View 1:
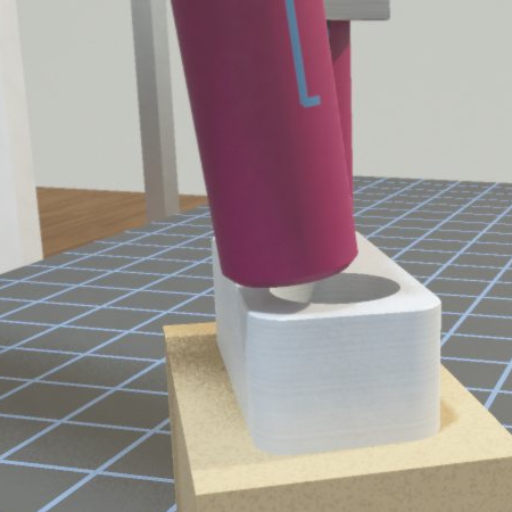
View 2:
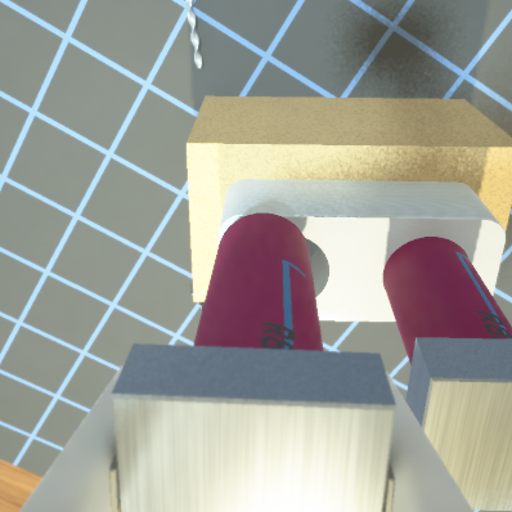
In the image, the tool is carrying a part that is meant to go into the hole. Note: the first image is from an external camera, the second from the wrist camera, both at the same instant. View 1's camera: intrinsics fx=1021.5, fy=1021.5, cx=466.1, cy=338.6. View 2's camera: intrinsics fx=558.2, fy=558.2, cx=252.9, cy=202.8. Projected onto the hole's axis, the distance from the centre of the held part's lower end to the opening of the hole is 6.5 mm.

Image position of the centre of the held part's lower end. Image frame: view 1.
(291,269)
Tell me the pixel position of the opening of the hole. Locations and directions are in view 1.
(335,287)
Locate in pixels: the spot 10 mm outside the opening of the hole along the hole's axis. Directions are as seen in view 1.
(334,244)
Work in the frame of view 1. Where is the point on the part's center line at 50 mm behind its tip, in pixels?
(252,29)
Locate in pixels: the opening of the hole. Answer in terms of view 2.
(286,272)
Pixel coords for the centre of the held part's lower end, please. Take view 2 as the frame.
(263,253)
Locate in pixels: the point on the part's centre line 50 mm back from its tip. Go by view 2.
(259,336)
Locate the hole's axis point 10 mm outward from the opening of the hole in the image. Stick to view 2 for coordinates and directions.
(287,288)
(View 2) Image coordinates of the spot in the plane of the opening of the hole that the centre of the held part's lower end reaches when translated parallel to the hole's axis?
(263,243)
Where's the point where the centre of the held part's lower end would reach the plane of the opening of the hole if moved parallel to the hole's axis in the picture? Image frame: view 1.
(292,299)
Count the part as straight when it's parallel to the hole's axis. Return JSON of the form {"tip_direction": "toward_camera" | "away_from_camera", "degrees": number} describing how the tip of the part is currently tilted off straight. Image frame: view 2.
{"tip_direction": "away_from_camera", "degrees": 7}
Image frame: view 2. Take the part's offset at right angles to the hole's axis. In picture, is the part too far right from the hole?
No
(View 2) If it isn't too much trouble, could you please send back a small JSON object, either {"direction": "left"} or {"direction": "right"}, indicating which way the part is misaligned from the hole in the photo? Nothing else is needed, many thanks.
{"direction": "left"}
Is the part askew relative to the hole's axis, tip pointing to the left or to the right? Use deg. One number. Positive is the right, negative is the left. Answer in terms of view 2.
+1
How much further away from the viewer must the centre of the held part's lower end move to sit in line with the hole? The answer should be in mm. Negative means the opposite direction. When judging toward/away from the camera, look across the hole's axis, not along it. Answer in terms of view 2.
+11
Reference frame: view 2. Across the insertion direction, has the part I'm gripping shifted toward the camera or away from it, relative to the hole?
It has shifted toward the camera.
